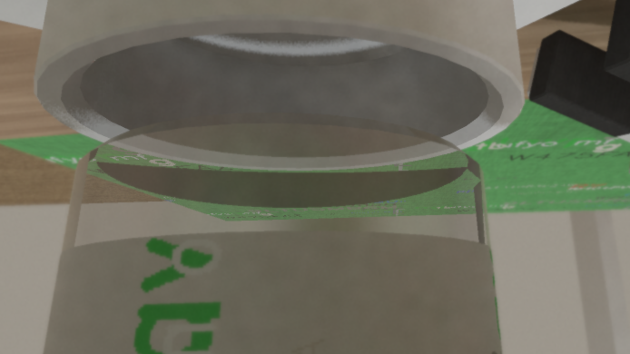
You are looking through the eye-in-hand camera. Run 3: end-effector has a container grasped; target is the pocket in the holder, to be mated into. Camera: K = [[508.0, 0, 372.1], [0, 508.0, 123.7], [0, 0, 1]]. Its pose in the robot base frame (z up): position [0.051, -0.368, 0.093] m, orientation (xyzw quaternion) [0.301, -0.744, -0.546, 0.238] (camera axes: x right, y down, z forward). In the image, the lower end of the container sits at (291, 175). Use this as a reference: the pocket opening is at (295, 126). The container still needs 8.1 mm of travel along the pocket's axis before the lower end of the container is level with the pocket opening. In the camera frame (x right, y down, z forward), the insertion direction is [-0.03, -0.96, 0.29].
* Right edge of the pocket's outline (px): (477, 129)
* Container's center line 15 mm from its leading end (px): (289, 272)
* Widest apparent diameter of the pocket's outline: 411 px
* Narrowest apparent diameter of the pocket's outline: 124 px
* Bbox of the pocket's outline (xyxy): [78, 41, 489, 166]
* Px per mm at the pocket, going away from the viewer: 1.7
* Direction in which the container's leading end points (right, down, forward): [-0.03, -0.94, 0.34]
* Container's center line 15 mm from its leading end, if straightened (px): (289, 272)
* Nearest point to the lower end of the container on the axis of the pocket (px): (294, 174)
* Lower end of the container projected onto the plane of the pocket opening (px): (292, 126)
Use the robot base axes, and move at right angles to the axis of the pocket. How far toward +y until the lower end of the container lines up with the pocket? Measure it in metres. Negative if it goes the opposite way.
-0.001
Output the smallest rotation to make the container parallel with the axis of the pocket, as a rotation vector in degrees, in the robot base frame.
[-2, -2, 0]
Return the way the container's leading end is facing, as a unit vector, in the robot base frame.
[-0.04, 0.04, -1.00]
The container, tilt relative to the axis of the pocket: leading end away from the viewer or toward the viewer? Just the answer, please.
Away
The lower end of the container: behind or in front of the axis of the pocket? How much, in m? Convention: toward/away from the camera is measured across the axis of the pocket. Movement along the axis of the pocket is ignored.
0.001 m behind
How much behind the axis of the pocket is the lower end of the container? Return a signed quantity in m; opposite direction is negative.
0.001
